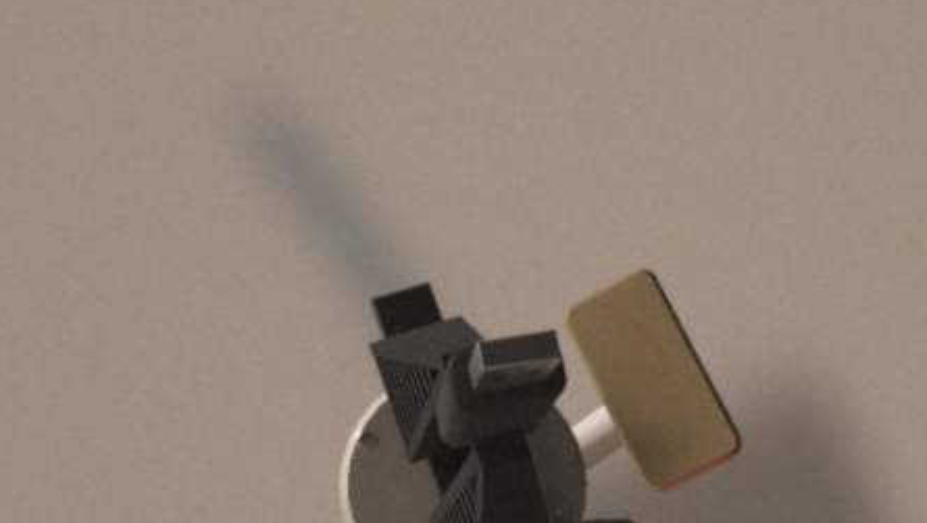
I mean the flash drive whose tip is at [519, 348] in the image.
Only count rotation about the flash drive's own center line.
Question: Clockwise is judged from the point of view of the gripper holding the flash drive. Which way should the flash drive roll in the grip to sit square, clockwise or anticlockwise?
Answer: clockwise
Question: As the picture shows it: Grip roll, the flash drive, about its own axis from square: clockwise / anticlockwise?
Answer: clockwise
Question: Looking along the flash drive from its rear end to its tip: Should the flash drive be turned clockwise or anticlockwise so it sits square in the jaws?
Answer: clockwise
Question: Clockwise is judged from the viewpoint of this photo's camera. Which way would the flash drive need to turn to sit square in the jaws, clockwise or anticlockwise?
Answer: anticlockwise
